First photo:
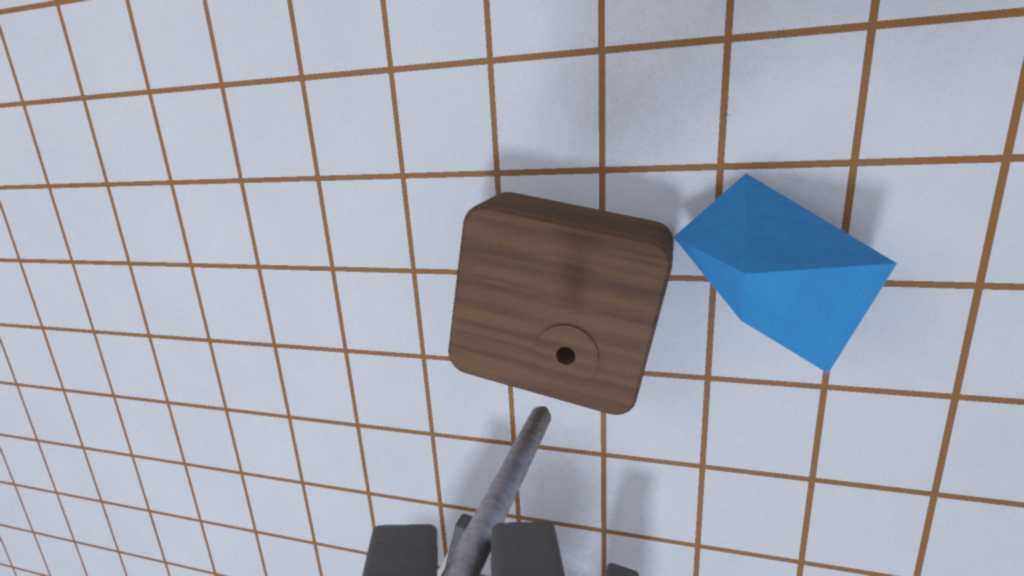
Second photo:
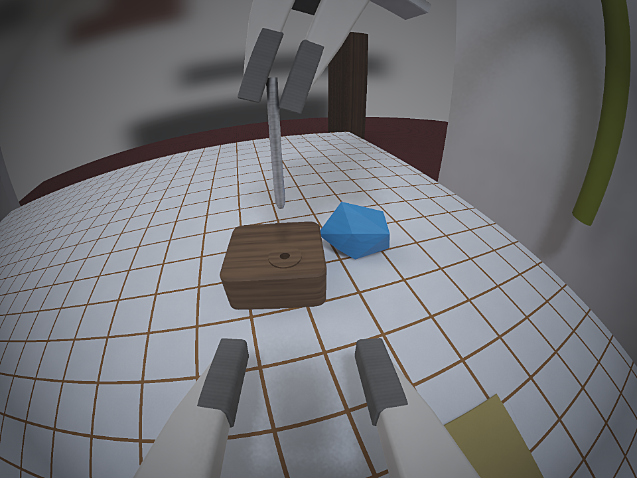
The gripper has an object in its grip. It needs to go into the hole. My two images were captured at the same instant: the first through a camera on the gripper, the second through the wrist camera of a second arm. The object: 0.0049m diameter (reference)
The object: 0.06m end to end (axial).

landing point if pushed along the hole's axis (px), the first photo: x=567, y=357
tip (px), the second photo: x=280, y=207
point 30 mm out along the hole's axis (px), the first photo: x=541, y=409
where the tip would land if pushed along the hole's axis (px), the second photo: x=285, y=256
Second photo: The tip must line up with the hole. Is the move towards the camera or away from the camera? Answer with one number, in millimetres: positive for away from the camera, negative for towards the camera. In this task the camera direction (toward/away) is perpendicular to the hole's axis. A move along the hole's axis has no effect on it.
0
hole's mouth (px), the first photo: x=565, y=355
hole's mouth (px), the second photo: x=284, y=255
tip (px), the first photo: x=543, y=410
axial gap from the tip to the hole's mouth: 30 mm
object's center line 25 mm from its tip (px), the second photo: x=276, y=156
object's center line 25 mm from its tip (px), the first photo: x=514, y=467
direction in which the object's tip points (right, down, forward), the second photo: [0.02, 0.86, 0.51]
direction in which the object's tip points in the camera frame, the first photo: [0.28, -0.23, 0.93]
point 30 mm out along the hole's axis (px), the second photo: x=279, y=206
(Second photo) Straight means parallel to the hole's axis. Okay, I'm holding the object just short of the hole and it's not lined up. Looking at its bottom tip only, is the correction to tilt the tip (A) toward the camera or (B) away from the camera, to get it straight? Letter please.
B
